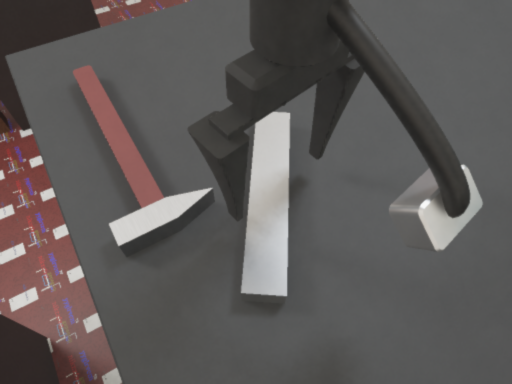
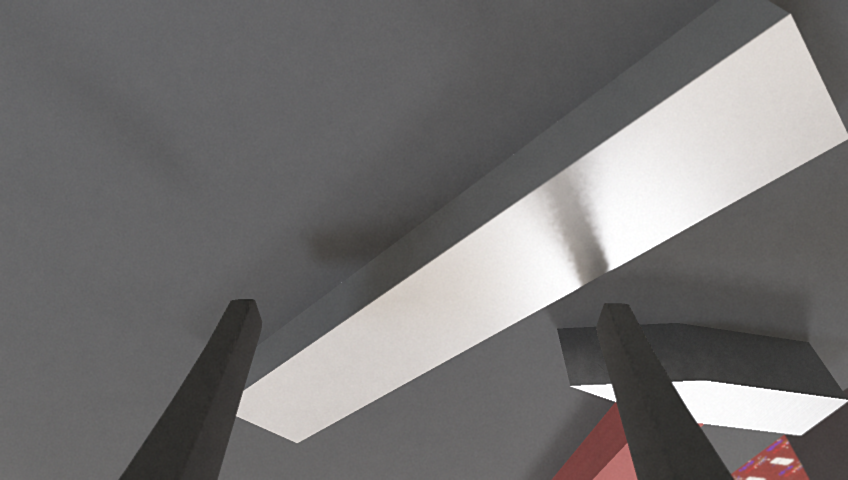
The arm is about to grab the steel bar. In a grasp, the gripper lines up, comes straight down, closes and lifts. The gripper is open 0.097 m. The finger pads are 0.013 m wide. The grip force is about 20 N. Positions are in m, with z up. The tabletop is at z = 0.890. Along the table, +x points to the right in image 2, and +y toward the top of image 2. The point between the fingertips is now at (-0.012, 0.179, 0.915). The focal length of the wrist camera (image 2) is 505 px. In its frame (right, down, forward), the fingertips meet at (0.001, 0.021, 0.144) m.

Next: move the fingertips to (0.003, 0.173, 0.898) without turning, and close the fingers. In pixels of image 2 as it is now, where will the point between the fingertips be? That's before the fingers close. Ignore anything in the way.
(476, 282)

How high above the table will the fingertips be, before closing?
0.008 m

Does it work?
No.

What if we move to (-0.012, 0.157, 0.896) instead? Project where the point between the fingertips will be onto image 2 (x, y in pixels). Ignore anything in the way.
(426, 312)
